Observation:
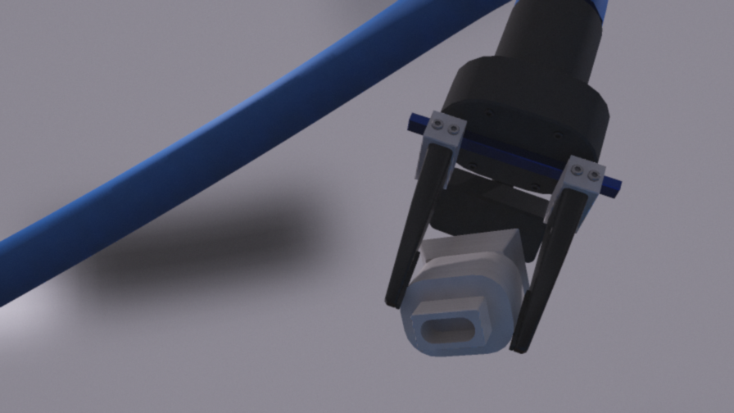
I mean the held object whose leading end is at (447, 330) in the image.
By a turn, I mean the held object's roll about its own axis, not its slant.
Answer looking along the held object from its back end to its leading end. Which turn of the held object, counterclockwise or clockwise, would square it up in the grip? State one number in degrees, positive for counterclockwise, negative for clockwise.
29
